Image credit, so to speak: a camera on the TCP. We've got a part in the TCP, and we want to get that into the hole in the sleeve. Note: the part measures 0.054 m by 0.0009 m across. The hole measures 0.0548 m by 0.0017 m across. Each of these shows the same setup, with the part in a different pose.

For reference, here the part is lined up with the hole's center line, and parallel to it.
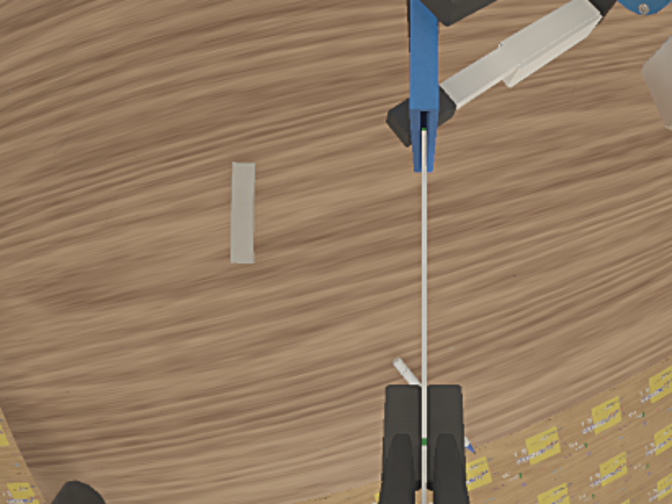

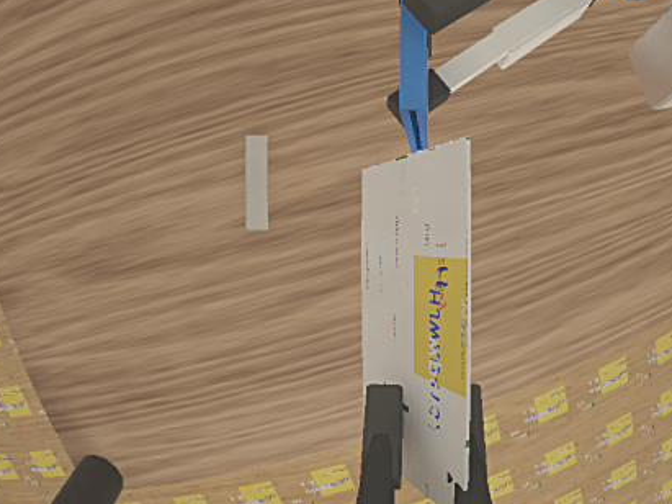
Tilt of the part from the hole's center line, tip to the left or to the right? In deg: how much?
0 deg
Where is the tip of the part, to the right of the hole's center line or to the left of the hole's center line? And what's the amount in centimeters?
left, 0.30 cm
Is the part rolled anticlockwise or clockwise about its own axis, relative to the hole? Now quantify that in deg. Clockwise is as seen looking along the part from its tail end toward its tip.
clockwise, 31 deg

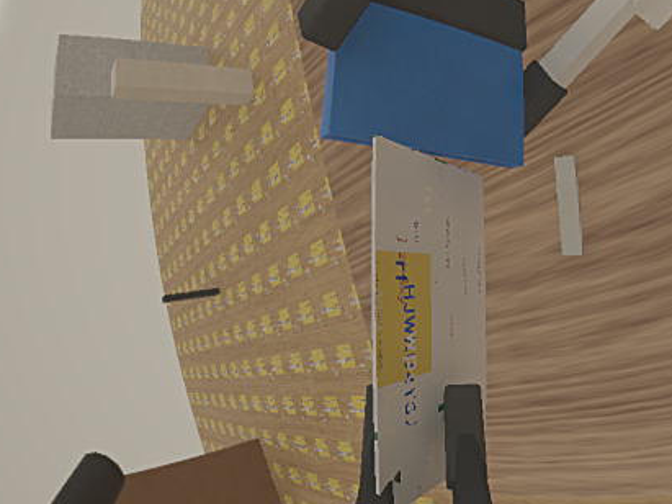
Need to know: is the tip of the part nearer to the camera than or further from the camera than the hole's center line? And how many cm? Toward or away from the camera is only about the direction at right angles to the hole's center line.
further, 0.28 cm
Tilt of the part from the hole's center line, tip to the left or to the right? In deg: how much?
left, 3 deg
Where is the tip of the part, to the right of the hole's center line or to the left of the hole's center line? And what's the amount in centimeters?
right, 0.12 cm
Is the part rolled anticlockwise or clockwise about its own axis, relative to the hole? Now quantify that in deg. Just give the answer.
clockwise, 26 deg

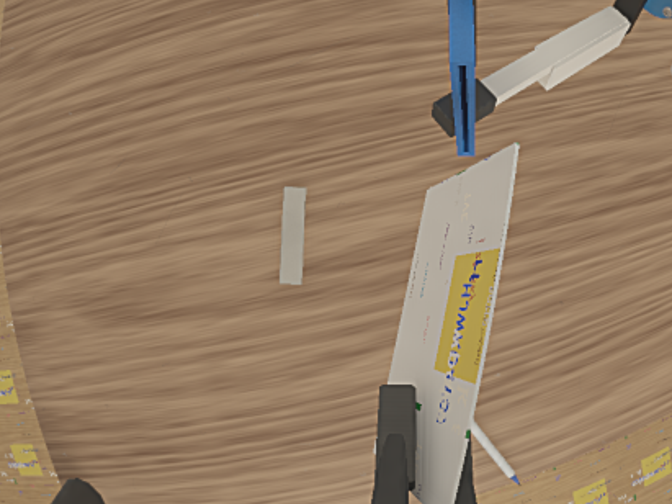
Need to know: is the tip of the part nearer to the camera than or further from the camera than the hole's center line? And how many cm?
0.00 cm
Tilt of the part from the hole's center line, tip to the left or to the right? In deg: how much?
right, 10 deg
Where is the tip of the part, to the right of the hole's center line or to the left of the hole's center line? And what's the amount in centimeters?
0.00 cm
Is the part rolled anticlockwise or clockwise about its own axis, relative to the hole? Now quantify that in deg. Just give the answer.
clockwise, 28 deg

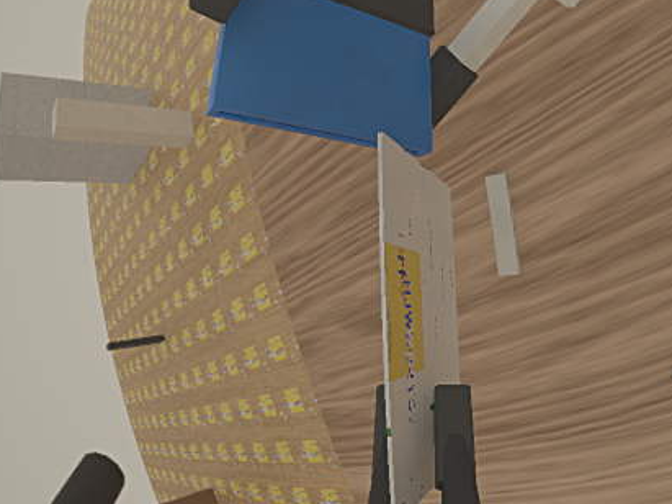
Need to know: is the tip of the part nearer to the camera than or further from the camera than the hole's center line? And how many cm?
further, 1.63 cm
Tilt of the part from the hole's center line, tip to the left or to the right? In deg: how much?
left, 1 deg
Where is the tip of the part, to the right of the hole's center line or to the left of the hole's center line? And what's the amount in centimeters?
right, 2.32 cm
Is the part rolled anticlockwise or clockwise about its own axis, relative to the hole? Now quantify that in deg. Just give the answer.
clockwise, 32 deg

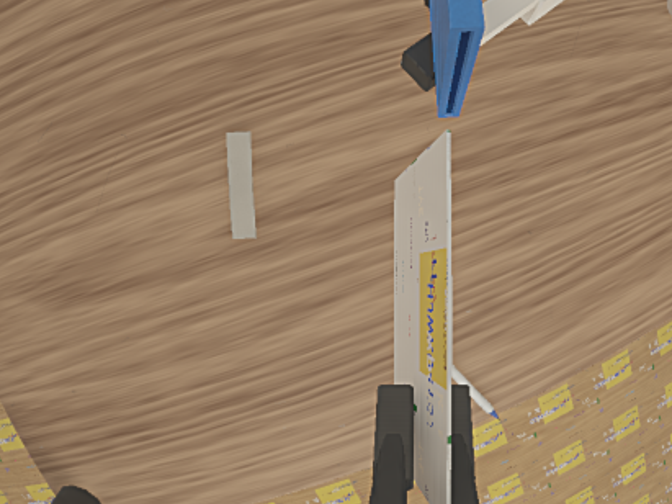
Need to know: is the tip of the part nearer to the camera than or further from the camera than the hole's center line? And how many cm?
further, 1.99 cm
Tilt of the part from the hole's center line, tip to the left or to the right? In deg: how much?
right, 4 deg
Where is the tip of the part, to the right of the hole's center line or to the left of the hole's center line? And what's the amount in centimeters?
left, 1.08 cm
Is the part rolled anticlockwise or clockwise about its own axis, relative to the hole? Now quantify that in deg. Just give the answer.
clockwise, 15 deg

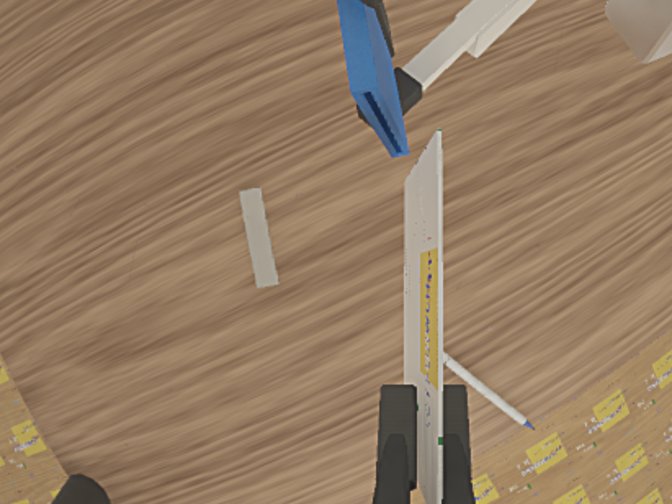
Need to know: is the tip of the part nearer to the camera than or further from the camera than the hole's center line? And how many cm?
nearer, 0.03 cm
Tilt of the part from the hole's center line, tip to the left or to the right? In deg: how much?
right, 11 deg
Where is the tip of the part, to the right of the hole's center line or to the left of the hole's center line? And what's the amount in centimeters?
right, 0.71 cm
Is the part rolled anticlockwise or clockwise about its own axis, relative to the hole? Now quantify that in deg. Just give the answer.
clockwise, 14 deg

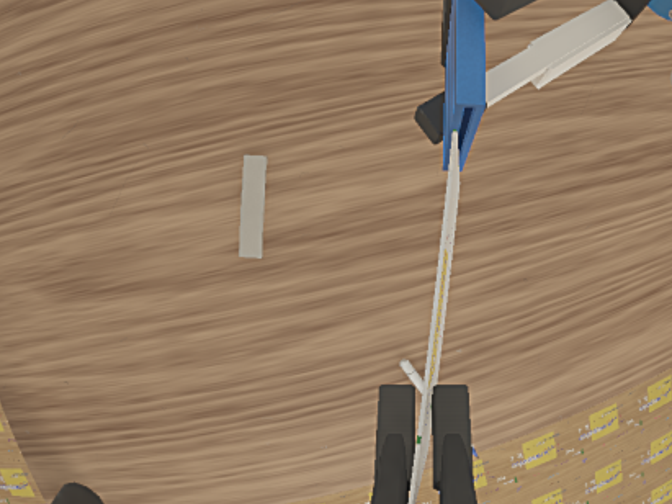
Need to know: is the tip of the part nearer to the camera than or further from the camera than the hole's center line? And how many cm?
further, 0.48 cm
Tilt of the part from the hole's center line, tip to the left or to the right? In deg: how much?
right, 5 deg
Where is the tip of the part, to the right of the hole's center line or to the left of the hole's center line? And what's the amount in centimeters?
left, 0.05 cm
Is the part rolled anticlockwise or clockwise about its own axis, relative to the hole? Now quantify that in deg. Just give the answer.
anticlockwise, 5 deg
